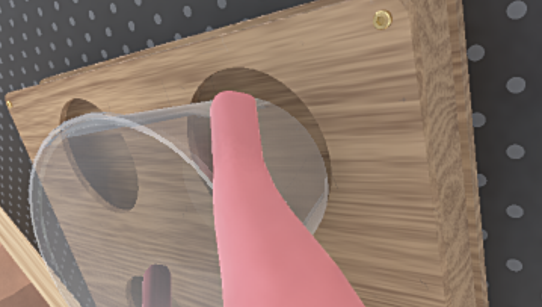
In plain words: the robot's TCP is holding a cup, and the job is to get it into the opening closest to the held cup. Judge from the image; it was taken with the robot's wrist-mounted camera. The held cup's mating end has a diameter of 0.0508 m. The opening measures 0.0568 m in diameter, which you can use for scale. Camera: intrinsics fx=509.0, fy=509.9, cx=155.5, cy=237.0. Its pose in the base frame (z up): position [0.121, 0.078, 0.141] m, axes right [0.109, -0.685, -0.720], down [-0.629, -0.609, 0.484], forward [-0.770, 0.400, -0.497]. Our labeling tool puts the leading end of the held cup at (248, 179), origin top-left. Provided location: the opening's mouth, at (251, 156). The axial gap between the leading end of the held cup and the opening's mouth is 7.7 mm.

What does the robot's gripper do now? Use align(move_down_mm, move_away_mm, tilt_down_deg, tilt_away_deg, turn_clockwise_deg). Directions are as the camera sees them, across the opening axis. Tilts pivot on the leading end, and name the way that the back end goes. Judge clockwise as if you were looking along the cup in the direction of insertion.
align(-5.5, 1.4, 0, 12, 0)
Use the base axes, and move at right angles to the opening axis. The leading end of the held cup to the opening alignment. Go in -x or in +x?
+x
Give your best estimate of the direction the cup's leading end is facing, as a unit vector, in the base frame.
[-0.18, 0.09, -0.98]
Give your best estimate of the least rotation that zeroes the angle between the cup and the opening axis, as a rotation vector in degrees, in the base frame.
[-5, -10, 0]
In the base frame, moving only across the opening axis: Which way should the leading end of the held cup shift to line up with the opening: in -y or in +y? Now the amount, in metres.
+y, 0.006 m
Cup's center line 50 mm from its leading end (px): (145, 250)
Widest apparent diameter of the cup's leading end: 165 px
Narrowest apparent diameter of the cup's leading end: 136 px
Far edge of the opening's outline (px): (206, 187)
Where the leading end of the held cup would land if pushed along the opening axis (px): (263, 169)
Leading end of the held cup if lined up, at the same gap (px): (235, 166)
